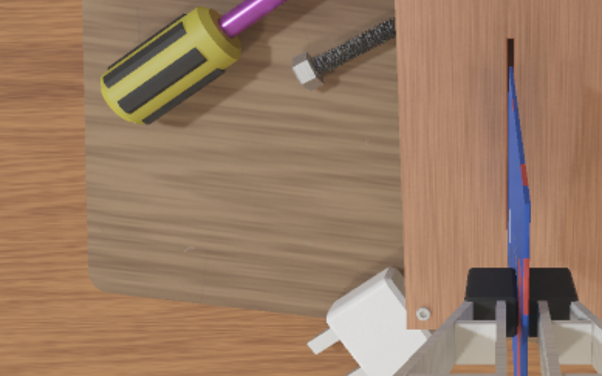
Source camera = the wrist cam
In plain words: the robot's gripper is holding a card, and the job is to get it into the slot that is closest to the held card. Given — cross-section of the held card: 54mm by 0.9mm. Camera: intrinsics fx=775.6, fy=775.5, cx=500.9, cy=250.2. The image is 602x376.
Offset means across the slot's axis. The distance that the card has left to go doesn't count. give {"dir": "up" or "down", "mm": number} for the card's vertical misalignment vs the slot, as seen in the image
{"dir": "down", "mm": 5.2}
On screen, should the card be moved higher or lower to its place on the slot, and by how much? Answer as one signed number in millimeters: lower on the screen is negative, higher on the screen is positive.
+5.2 mm
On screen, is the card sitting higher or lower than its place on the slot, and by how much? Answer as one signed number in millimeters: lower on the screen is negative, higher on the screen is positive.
-5.2 mm
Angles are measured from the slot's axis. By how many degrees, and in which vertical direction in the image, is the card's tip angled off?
10° up
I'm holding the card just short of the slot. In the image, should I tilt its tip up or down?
Down
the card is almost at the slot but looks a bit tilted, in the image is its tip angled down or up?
its tip is angled up.
